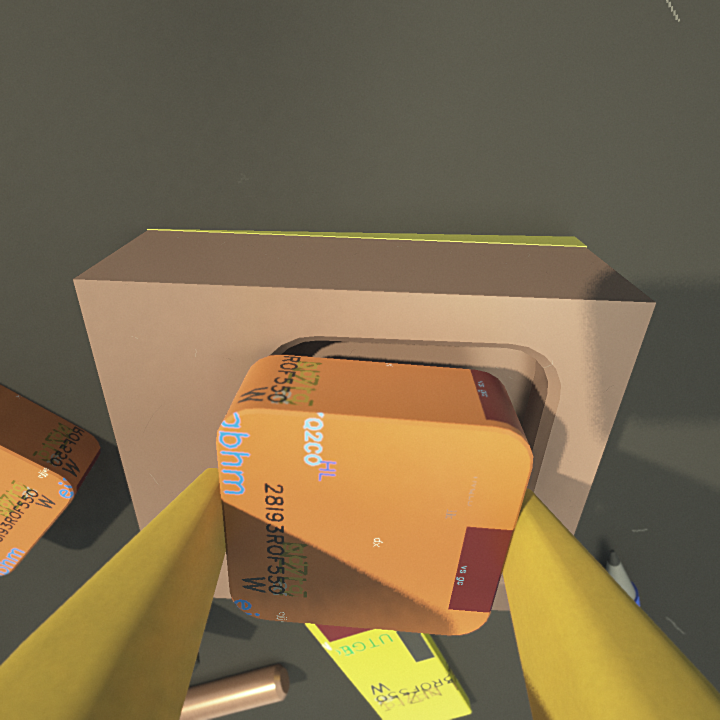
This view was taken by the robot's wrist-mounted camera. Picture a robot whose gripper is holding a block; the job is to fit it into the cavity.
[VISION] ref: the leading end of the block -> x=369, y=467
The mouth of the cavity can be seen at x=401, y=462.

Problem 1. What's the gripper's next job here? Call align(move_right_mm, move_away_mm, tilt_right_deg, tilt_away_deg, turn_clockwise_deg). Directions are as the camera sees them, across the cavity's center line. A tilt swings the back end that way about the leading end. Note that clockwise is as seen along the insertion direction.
align(7.4, 3.1, 1, 2, -2)

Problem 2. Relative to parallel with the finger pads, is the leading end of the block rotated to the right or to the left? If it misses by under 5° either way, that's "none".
none

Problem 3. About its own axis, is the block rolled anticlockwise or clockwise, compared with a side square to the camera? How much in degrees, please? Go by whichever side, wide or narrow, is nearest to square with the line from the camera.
Clockwise, 2°
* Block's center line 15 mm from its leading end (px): x=366, y=518
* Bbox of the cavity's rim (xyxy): [264, 342, 562, 555]
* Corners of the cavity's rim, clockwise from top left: x=264, y=342, x=562, y=354, x=508, y=555, x=278, y=546
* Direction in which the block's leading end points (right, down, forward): [0.05, -0.46, 0.89]
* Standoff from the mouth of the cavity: 5 mm
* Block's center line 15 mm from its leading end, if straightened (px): x=368, y=520
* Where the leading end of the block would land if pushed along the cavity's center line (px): x=369, y=453
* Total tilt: 2°
